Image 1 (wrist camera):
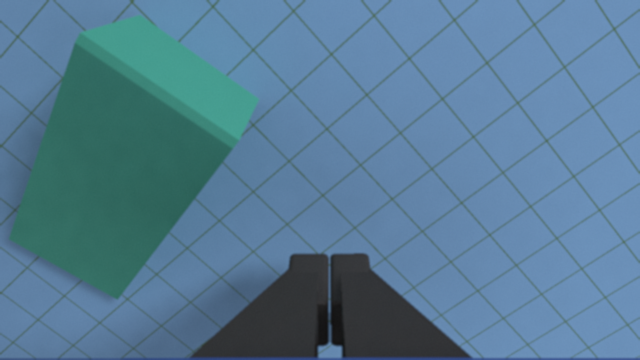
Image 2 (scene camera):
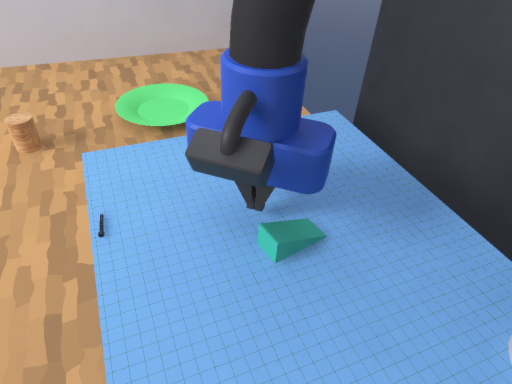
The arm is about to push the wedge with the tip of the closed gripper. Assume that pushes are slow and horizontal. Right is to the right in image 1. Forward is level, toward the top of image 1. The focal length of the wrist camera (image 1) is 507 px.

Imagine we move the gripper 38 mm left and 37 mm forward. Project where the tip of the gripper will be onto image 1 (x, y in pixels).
(149, 121)

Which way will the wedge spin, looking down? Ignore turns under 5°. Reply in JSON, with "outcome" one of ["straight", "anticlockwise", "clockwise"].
{"outcome": "anticlockwise"}

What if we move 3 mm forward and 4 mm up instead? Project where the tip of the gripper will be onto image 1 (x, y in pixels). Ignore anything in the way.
(329, 272)

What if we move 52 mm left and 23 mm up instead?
(64, 336)
